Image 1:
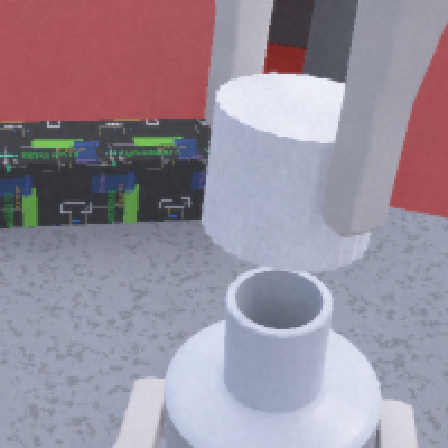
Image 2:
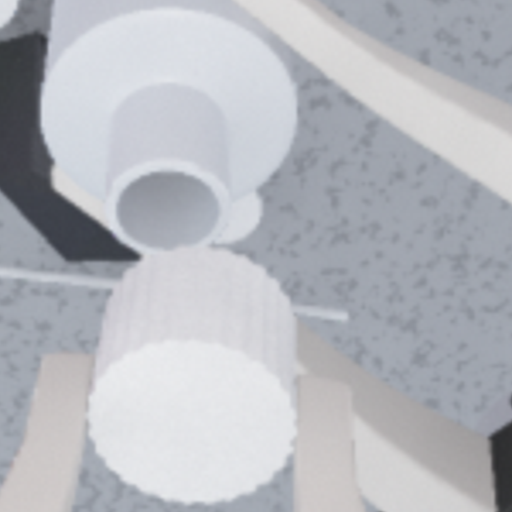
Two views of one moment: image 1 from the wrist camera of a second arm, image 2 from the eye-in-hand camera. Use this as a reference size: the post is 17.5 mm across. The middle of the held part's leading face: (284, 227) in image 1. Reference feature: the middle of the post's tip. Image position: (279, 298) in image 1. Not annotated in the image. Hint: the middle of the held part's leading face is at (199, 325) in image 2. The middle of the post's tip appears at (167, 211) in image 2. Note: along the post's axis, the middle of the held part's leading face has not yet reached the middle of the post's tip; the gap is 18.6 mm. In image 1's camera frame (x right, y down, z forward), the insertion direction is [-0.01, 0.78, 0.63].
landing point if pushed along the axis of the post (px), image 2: (197, 229)
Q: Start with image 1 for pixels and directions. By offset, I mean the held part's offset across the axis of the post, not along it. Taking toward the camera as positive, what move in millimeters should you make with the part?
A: -5 mm
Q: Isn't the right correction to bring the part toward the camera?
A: No
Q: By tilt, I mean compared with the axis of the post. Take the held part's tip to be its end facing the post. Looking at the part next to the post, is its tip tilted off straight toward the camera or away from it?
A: Its tip is tilted off toward the camera.
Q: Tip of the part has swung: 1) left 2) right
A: 1
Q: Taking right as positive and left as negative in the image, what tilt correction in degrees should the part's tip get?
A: 4°
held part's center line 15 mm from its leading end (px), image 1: (301, 132)
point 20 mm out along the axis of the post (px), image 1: (287, 198)
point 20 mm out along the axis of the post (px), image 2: (167, 315)
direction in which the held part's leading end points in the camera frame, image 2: [0.11, -0.48, 0.87]
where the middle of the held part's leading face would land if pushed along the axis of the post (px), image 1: (277, 320)
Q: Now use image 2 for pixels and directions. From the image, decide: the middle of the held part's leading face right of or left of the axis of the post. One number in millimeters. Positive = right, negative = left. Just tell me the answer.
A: 4
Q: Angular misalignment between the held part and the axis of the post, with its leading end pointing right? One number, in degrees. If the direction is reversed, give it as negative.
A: 4
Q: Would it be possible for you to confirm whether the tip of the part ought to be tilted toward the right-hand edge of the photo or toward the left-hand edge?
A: It ought to be tilted toward the left-hand edge.
